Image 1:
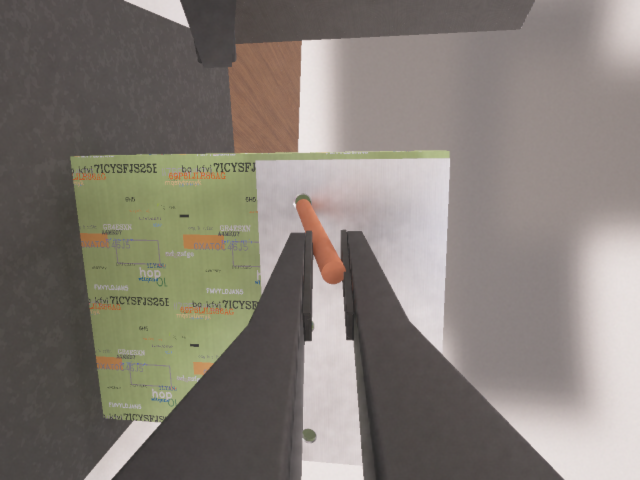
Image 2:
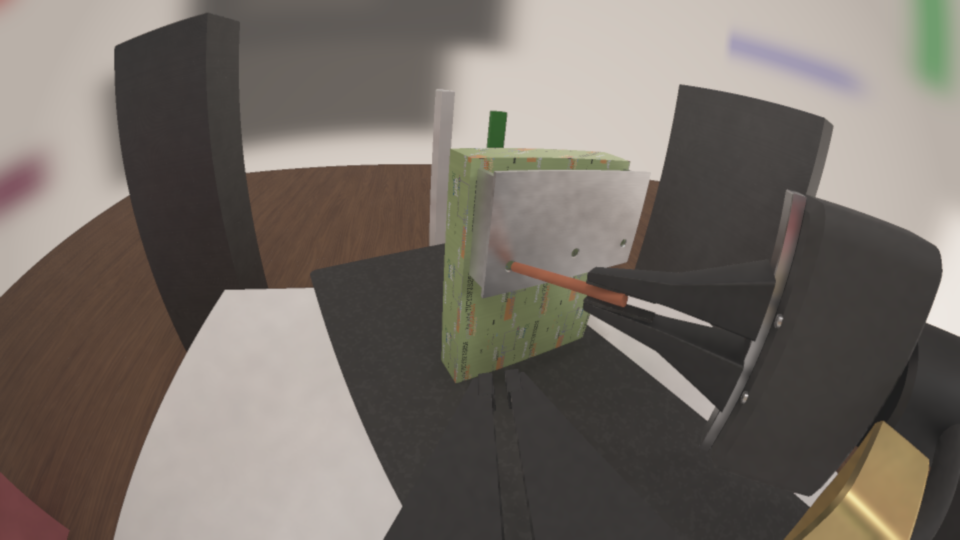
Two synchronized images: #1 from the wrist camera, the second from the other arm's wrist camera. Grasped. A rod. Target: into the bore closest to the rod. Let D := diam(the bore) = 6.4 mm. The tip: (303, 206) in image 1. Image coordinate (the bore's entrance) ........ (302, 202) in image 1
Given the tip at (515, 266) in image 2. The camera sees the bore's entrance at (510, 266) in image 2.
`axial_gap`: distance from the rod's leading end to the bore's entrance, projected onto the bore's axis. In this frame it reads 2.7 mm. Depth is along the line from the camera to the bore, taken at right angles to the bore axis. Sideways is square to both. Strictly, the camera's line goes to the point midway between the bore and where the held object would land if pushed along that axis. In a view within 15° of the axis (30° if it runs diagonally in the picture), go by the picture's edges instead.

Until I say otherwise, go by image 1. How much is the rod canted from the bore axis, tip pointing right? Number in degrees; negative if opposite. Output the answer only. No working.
-16

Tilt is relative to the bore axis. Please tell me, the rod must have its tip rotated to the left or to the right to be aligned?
To the right.

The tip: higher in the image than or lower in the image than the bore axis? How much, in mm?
Lower, 1 mm

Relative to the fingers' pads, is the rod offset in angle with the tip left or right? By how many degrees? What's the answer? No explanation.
Left, 8 degrees

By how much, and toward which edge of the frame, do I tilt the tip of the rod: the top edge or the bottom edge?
5° toward the bottom edge

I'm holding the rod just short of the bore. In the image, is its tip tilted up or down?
Up

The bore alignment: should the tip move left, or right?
Left

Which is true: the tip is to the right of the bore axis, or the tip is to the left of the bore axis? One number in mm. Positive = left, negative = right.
-1

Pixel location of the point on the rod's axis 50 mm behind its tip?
(320, 243)

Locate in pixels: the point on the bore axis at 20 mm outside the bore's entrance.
(291, 209)

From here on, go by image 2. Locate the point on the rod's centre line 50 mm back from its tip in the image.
(582, 287)

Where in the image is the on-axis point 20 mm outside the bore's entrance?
(530, 283)

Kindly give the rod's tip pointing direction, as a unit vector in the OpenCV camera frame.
[-0.55, -0.20, 0.81]

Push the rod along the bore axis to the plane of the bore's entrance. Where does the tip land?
(512, 264)

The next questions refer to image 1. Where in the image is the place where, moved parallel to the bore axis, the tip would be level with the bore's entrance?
(304, 205)

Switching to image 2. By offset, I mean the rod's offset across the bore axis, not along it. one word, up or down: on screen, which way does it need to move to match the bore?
down

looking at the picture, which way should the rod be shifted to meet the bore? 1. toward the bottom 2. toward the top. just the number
1
